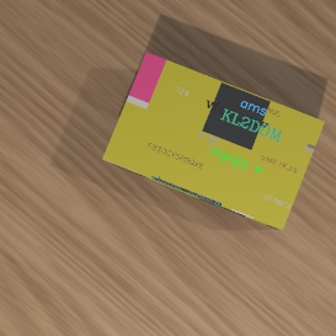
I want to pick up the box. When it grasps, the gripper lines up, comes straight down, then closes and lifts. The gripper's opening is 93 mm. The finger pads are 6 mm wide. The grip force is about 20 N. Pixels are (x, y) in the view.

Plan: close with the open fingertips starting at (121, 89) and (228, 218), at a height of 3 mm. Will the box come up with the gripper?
No
